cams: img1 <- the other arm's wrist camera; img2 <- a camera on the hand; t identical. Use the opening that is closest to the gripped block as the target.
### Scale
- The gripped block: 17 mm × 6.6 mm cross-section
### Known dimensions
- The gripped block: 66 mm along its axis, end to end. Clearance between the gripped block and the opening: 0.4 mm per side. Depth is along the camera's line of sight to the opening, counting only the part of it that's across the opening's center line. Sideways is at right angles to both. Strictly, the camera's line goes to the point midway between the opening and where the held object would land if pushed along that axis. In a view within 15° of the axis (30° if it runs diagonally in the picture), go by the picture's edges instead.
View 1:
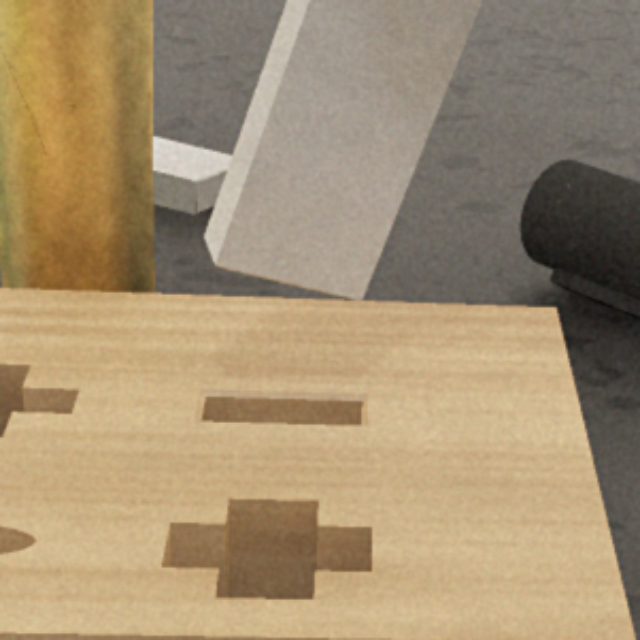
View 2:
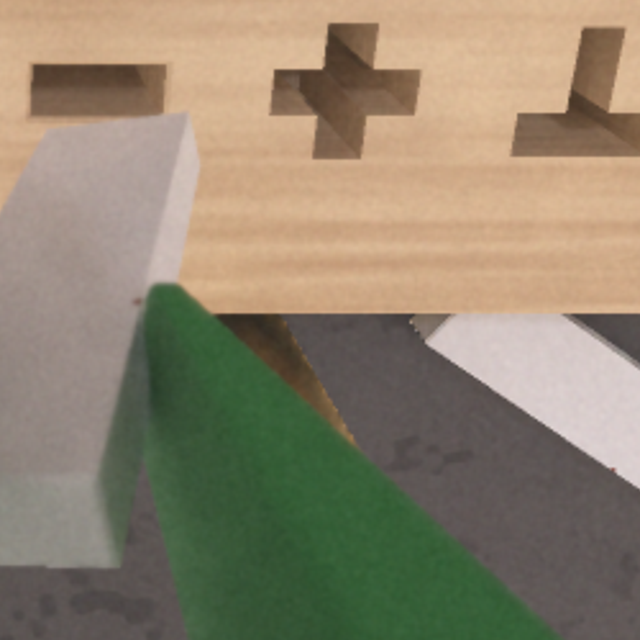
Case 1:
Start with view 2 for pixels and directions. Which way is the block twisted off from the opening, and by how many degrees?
Counterclockwise, 15°
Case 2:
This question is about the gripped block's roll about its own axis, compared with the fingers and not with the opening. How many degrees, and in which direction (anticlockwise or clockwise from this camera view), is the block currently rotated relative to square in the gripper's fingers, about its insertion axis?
15°, anticlockwise
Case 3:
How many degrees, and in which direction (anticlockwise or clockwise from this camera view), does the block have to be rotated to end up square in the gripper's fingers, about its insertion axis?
15°, clockwise
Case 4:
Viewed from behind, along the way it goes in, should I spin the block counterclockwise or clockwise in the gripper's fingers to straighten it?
clockwise
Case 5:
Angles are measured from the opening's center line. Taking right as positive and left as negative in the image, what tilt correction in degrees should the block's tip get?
-16°
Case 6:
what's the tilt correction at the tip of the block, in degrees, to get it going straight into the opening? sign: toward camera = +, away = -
+10°
